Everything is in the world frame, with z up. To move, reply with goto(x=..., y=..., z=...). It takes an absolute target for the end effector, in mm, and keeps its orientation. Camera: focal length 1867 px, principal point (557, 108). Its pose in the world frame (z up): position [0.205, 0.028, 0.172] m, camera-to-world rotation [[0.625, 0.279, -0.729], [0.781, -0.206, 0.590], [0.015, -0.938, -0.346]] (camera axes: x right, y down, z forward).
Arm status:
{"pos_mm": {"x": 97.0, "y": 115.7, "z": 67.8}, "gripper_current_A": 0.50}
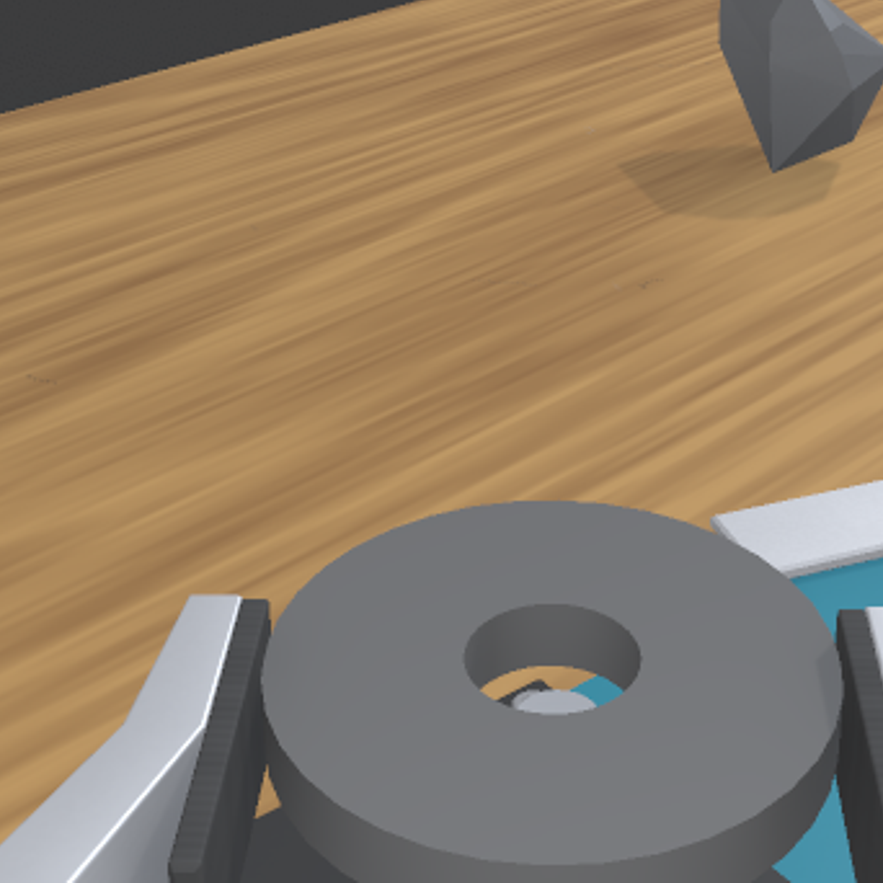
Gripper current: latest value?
0.50 A
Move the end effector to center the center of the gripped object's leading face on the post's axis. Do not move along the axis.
goto(x=96.8, y=116.6, z=67.8)
